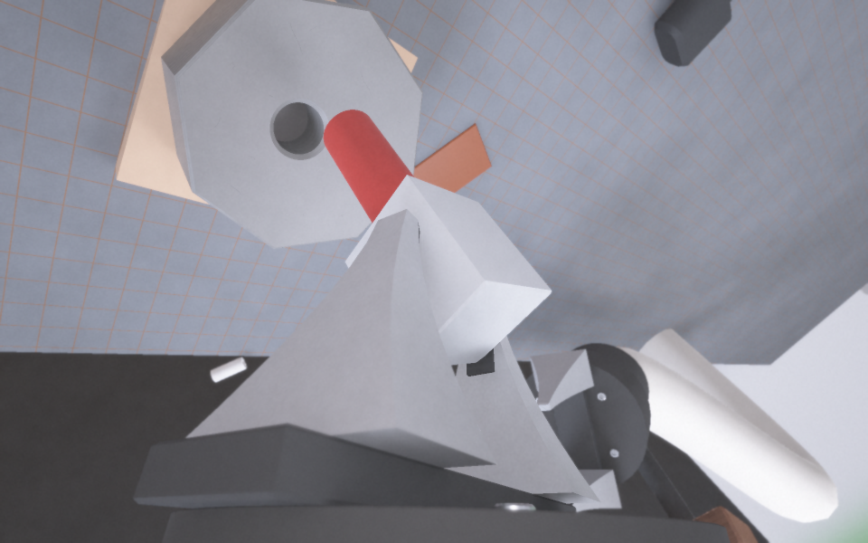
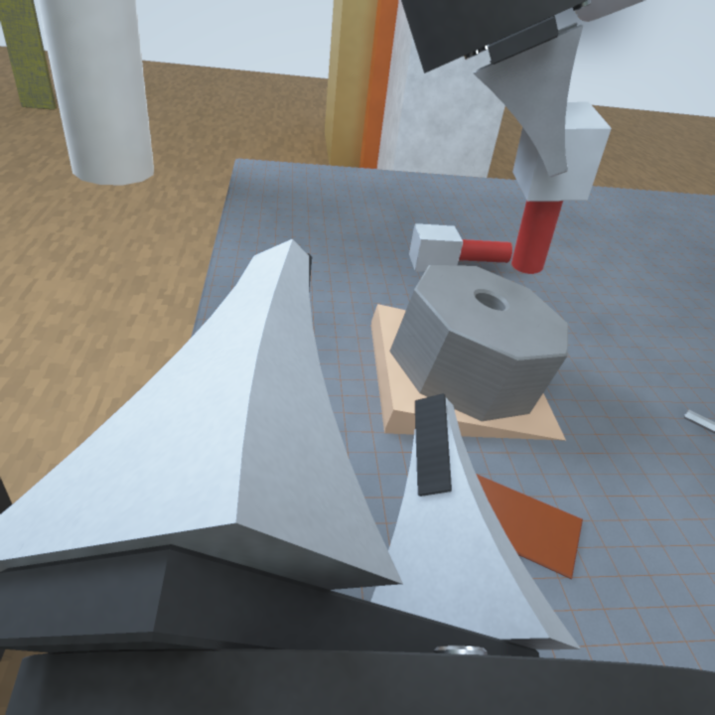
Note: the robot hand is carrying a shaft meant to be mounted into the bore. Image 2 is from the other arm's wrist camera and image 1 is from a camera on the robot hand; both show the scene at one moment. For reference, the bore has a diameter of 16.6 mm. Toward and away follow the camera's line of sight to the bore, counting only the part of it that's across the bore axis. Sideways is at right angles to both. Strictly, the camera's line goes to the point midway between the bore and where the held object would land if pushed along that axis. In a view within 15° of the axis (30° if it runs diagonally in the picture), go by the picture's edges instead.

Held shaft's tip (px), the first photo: (349, 134)
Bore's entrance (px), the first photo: (300, 130)
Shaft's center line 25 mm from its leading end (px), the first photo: (385, 188)
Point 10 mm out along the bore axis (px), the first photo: (311, 138)
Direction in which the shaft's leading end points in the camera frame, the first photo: [-0.48, -0.72, 0.50]
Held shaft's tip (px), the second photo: (527, 264)
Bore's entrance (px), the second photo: (491, 299)
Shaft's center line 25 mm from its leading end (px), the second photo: (539, 219)
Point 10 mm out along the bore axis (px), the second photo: (499, 283)
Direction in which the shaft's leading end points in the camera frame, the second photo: [0.00, 0.70, 0.71]
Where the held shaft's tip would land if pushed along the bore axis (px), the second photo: (505, 306)
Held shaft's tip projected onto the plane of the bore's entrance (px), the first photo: (319, 115)
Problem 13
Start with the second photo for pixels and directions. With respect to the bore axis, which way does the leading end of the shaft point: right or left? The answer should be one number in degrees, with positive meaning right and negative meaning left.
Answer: 11
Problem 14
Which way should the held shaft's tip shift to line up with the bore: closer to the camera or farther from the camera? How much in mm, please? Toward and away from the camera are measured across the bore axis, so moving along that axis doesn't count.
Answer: 0 mm
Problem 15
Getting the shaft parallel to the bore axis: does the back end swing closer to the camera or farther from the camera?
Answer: Farther
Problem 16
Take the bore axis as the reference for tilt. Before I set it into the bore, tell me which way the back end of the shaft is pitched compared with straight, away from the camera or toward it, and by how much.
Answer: Toward the camera by 14°
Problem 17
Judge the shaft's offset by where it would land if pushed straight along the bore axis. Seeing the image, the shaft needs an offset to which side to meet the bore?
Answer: The left
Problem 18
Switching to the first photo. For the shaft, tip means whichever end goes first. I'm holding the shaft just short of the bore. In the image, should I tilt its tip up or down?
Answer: Down
